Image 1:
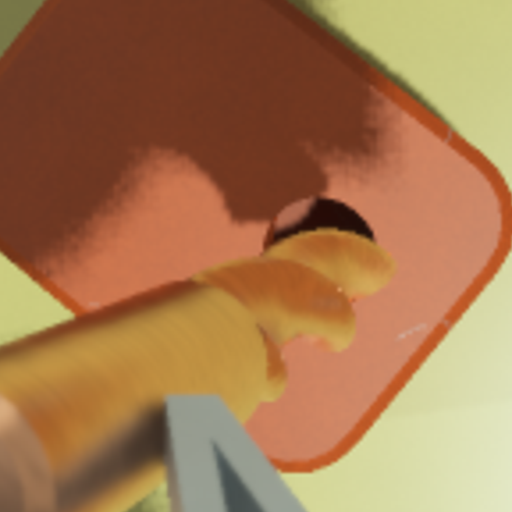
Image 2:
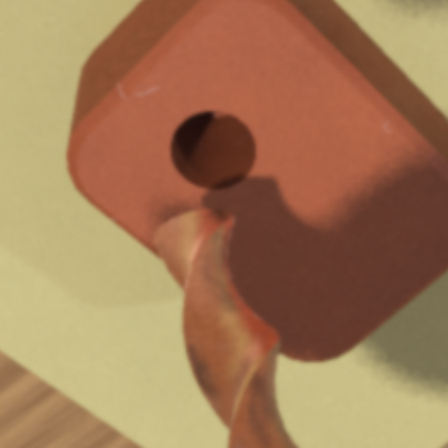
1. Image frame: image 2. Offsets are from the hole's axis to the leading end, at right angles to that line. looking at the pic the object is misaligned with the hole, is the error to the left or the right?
to the left
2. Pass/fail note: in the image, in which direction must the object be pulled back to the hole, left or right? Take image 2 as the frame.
Right
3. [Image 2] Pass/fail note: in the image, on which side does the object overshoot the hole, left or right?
Left
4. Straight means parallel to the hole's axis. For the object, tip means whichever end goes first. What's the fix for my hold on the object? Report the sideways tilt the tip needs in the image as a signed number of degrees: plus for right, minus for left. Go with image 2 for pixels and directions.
10°
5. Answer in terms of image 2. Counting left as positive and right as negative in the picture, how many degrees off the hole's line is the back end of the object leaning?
-10°
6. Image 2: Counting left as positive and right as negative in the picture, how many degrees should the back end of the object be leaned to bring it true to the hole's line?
10°
